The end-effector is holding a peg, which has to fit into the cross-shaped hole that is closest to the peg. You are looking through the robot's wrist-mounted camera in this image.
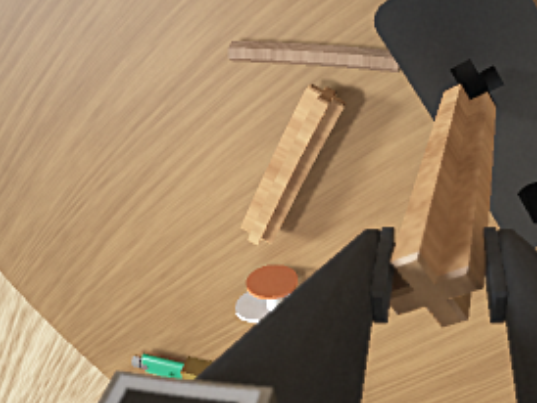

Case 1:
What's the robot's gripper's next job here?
Tilt the peg's back end 8° right and 3° towards the camera, pivoting on its tip. Shift the peg 0.34 cm right. Then push it straight in.
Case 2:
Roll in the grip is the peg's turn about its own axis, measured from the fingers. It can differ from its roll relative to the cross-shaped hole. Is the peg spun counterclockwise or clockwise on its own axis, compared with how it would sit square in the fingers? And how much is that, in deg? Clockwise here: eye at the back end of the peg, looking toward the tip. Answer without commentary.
counterclockwise, 30°
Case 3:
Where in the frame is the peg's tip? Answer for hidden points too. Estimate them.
(466, 110)
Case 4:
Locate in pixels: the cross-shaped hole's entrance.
(473, 88)
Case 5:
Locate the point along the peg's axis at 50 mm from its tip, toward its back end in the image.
(445, 217)
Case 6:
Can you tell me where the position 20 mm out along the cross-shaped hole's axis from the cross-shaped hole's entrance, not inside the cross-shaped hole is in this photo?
(478, 108)
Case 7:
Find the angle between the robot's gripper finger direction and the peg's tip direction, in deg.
8°
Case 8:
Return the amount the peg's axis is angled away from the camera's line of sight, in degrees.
23°
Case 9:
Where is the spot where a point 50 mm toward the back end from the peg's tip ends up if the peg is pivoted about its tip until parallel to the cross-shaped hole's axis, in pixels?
(480, 199)
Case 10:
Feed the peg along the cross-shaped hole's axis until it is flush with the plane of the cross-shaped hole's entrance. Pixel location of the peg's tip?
(463, 91)
